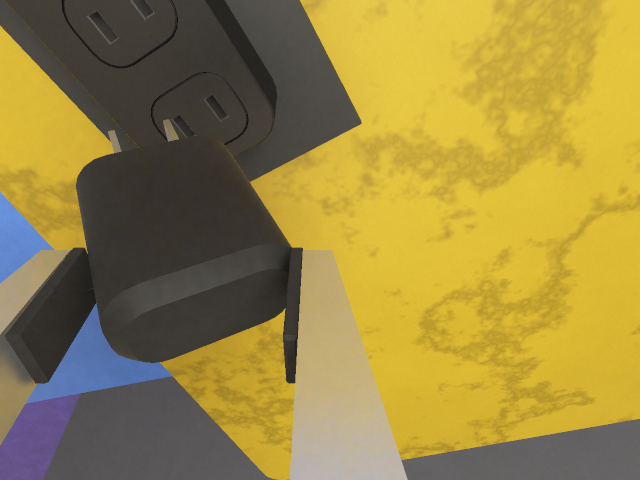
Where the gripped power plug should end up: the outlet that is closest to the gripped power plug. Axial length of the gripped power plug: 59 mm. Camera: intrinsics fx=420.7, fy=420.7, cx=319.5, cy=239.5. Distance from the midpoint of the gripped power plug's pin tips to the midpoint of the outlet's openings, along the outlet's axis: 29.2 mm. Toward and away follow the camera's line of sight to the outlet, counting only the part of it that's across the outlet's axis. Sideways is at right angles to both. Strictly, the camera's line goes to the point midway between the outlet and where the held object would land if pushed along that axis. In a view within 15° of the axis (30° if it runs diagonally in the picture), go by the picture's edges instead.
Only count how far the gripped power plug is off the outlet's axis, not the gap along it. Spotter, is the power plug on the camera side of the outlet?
Yes
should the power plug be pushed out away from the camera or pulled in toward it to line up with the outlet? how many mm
pushed out away from the camera, 1.7 mm
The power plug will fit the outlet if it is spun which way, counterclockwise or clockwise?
counterclockwise
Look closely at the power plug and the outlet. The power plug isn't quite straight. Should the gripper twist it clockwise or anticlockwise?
anticlockwise
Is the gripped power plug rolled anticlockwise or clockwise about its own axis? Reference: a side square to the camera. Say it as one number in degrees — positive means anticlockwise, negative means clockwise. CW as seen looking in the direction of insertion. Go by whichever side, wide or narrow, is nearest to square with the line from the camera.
-5
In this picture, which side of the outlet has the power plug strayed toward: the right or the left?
It has strayed toward the left.
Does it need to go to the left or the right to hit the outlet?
right
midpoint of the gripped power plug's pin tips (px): (142, 135)
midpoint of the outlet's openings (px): (200, 117)
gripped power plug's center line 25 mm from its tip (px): (165, 193)
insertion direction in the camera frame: [-0.04, -0.63, 0.78]
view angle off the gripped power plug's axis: 29°
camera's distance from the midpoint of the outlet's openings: 14.2 cm
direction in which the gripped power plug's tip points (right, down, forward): [-0.46, -0.63, 0.62]
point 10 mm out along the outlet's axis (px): (193, 131)
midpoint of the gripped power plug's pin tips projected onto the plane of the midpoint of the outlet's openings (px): (170, 93)
